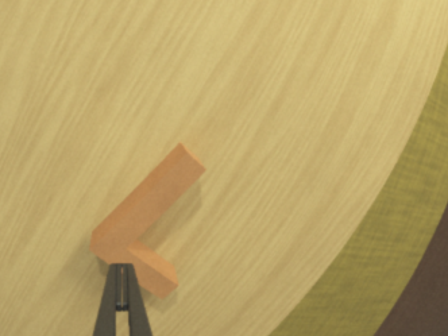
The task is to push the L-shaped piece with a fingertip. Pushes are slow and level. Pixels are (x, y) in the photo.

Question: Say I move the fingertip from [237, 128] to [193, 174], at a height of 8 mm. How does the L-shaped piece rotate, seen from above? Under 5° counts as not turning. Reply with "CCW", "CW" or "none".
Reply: none
